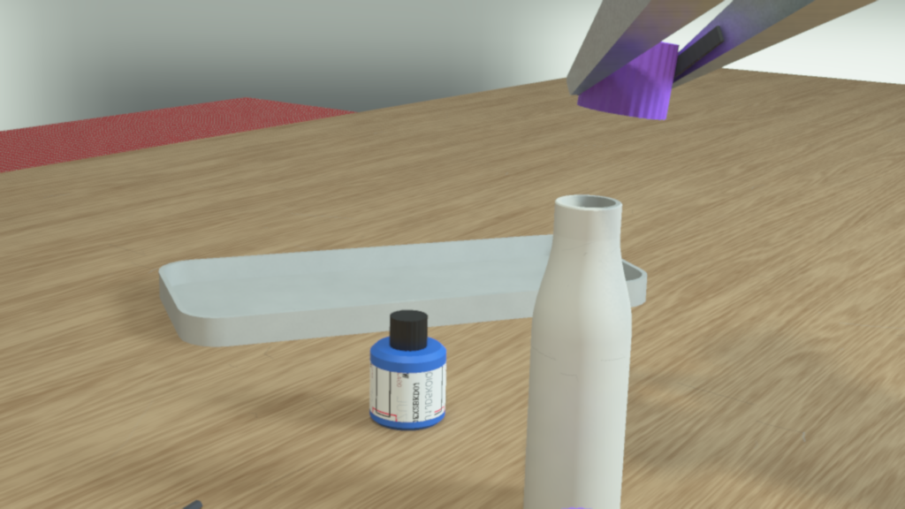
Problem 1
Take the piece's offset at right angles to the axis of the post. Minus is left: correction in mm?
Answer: -8.1 mm
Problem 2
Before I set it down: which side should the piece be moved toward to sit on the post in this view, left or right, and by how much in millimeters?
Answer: Left, 8.1 millimeters
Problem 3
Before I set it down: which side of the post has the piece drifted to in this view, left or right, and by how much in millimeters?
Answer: Right, 8.1 millimeters
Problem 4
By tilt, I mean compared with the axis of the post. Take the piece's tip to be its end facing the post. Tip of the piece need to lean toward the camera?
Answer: No
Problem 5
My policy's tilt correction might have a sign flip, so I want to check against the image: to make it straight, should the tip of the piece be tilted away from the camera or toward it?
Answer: The tip should be tilted away from the camera.
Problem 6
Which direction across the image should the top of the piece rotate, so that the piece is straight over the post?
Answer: Left
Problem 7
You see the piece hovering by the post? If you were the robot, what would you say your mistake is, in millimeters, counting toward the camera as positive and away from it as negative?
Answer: +11.2 mm
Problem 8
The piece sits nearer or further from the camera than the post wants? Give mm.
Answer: Nearer, 11.2 mm.
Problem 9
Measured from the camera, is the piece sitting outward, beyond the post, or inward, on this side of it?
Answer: Inward
